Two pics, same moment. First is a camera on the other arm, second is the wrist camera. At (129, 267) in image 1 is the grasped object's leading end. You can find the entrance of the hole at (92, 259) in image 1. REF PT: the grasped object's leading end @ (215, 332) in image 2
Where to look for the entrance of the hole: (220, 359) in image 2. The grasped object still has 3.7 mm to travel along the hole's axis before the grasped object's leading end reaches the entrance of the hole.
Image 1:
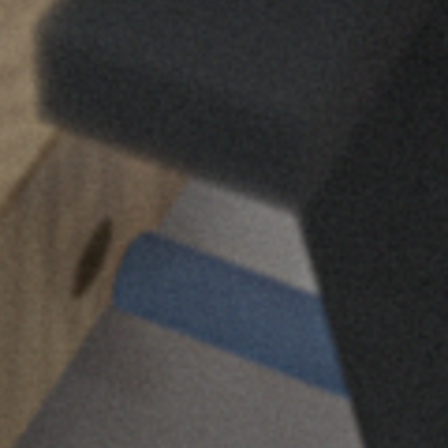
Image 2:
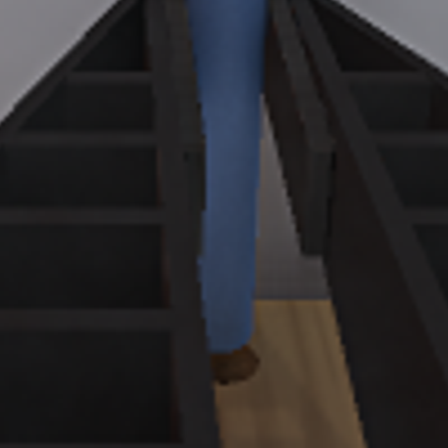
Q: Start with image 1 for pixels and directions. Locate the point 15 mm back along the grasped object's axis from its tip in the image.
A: (269, 322)
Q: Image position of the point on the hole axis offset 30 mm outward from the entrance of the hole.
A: (376, 379)
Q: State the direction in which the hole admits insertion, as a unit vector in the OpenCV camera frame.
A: [-0.87, -0.39, 0.31]
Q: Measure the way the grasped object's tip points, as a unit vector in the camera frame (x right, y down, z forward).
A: [-0.86, -0.37, 0.34]
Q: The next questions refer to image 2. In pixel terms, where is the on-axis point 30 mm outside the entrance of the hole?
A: (227, 117)
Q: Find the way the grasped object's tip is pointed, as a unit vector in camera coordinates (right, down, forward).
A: [0.00, 0.94, 0.33]
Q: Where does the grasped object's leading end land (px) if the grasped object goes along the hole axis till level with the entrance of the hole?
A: (214, 360)
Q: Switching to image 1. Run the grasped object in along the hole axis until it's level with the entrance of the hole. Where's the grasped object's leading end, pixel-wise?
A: (96, 253)
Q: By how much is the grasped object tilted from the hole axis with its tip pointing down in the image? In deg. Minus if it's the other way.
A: 2
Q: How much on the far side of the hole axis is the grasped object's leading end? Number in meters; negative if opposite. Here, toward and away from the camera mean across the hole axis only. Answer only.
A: 0.0004
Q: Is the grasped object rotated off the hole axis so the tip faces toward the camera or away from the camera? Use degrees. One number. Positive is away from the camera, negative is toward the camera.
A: 2
